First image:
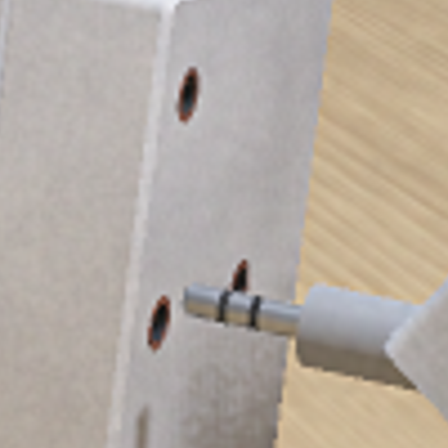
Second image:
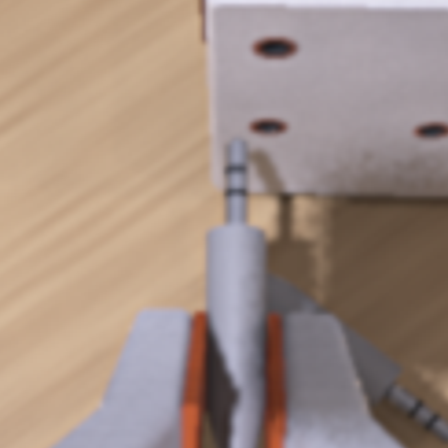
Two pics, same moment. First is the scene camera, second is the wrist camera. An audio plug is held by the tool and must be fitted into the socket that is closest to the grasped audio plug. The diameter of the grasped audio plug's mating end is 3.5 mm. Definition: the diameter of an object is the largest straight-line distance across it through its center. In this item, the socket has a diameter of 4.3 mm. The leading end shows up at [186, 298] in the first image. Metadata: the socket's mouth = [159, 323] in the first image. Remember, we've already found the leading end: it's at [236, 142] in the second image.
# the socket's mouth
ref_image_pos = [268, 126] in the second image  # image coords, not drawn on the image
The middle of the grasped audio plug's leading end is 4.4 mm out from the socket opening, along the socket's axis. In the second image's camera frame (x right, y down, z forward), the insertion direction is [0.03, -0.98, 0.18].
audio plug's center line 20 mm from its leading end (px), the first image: [364, 336]
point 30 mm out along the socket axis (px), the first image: [421, 383]
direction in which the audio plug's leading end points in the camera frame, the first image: [-0.92, -0.12, 0.38]
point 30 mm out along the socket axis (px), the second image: [264, 320]
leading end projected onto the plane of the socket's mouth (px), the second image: [237, 113]
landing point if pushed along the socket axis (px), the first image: [148, 289]

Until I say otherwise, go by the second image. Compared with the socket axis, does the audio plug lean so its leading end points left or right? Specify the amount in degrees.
left, 1 deg

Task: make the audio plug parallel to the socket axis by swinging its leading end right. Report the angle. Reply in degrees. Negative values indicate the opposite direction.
1

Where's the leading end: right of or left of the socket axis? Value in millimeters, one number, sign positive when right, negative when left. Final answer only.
-5

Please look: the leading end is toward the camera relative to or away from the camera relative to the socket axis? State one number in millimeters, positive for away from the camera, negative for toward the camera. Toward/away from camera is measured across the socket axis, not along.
-5

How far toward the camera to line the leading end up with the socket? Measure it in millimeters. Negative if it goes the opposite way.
-5

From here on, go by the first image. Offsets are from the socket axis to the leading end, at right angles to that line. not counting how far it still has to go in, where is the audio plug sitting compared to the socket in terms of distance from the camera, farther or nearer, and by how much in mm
nearer, 6 mm

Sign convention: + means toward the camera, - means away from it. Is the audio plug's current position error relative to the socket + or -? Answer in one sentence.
The error is +.
